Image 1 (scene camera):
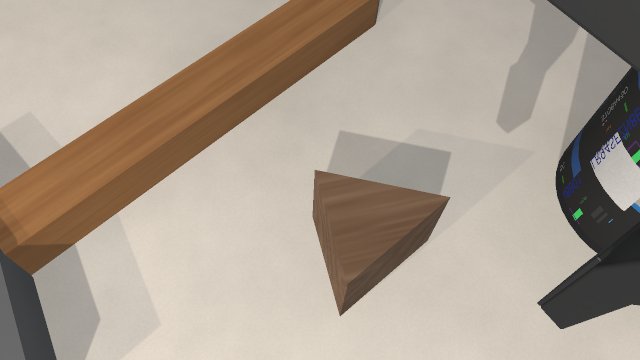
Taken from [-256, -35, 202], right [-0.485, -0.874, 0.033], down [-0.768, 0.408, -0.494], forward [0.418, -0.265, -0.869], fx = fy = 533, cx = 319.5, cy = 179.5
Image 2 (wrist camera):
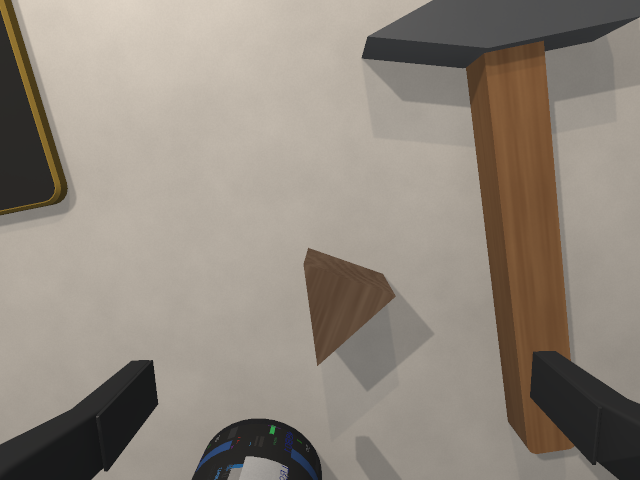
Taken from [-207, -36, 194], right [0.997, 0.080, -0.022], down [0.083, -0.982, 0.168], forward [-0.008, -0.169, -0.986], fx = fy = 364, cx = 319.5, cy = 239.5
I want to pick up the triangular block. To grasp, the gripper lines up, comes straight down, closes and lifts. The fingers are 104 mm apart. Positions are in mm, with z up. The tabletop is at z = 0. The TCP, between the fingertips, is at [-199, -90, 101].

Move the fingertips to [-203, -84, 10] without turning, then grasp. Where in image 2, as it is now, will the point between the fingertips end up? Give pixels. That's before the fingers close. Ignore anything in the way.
[327, 272]

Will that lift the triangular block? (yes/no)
yes

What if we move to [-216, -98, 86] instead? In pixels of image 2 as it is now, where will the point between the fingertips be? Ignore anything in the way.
[285, 373]

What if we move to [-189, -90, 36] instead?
[357, 302]

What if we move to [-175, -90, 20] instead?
[384, 294]
